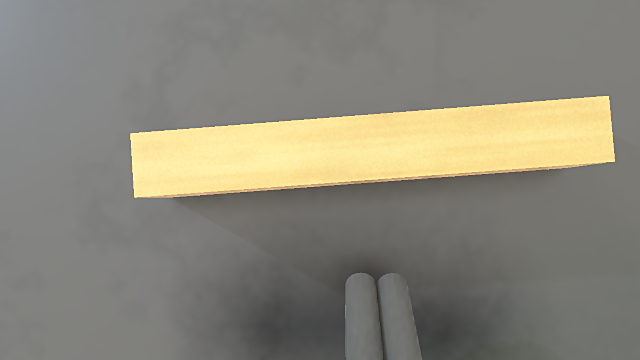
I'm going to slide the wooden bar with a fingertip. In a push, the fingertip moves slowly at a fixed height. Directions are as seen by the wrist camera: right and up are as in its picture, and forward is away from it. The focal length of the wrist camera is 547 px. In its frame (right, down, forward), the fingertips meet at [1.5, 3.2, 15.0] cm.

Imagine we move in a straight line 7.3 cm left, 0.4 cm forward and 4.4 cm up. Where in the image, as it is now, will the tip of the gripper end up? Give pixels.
[113, 137]

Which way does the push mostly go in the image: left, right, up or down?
left

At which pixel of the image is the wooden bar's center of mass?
[365, 152]

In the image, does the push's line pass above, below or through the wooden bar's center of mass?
Below it

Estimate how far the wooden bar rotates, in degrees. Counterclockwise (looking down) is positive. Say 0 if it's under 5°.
-14

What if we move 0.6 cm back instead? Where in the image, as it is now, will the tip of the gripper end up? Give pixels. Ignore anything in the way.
[377, 301]

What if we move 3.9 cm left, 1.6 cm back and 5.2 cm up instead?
[221, 98]
